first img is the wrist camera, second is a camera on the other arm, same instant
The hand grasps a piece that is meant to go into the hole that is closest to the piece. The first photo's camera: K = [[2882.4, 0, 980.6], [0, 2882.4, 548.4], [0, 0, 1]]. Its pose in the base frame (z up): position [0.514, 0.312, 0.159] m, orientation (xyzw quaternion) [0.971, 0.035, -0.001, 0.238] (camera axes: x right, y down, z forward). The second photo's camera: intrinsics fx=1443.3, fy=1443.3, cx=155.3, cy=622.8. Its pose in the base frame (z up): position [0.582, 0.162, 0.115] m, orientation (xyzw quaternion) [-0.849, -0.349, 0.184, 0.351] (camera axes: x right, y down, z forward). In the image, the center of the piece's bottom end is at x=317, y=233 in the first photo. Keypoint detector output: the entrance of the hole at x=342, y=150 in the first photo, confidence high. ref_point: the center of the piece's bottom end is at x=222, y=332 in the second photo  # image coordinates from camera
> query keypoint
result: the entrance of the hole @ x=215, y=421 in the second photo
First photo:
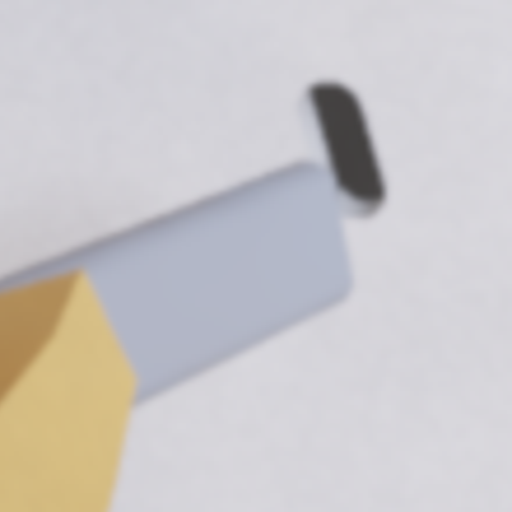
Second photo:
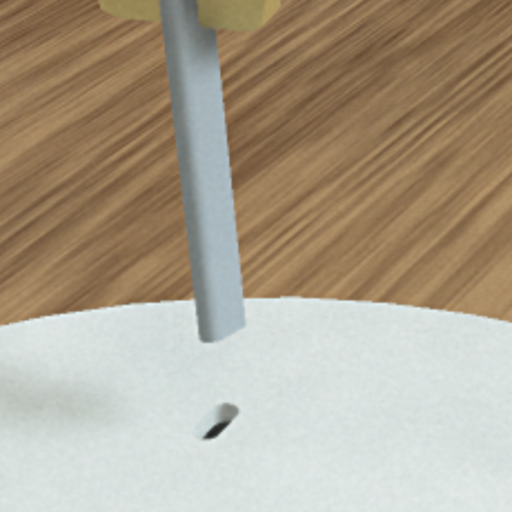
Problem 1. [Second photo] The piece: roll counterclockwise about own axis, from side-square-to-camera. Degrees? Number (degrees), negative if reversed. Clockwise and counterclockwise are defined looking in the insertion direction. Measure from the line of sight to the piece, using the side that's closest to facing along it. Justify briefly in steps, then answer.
Across its tip, its midline runs from x=212, y=331 to x=233, y=333
Square to the camera, that would run from x=210, y=334 to x=235, y=330
So it's rolled about 34° clockwise
So: -34

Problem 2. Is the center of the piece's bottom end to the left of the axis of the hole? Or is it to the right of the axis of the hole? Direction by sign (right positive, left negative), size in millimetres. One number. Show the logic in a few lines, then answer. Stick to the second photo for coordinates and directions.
Tip at x=222, y=332, hole at x=215, y=421
Gap along the axis ≈ 12.5 mm
Pushed straight in, it lands at x=226, y=424
Its miss has a component of 11.0 px right
Scale that way ≈ 8.55 px/mm
Offset = 11.0 / 8.55 = 1.3 mm
So: 1.3

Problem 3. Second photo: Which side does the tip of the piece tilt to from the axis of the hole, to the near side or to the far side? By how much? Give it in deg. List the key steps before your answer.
If it were straight, the piece would be seen about 58° from end-on
It's seen about 73° from end-on
Its back end leans 73 - 58 = 15° to the far side, so its tip points to the near side
So: 15° to the near side

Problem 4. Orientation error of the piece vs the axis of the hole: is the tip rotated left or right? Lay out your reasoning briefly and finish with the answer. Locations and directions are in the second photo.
Tip at x=222, y=332
30 mm back along its center line: x=191, y=45
If it were straight, that would be at x=211, y=64
The difference has a component of 19.8 px left
At about 10.11 px/mm, that's 19.8 / 10.11 = 2.0 mm
Its back end leans asin(2.0 / 30) = 4° that way, so its tip points right
So: Right

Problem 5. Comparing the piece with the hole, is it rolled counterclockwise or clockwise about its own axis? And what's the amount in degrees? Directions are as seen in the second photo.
1° clockwise

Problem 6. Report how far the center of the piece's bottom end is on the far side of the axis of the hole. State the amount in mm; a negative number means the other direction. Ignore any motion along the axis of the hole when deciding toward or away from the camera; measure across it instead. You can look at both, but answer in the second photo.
-0.8

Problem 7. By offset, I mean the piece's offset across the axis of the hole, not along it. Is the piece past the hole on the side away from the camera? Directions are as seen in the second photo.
No
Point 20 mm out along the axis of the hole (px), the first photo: x=249, y=297
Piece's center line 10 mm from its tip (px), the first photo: x=216, y=278
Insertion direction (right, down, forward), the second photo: [0.07, 0.72, 0.69]
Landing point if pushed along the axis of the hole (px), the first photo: x=370, y=146

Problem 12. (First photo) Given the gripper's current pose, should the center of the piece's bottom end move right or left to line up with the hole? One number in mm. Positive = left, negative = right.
1.5

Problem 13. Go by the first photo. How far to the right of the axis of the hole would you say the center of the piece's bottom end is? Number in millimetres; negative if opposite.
1.5

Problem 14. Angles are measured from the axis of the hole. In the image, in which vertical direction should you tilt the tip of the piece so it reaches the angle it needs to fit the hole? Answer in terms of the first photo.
Up
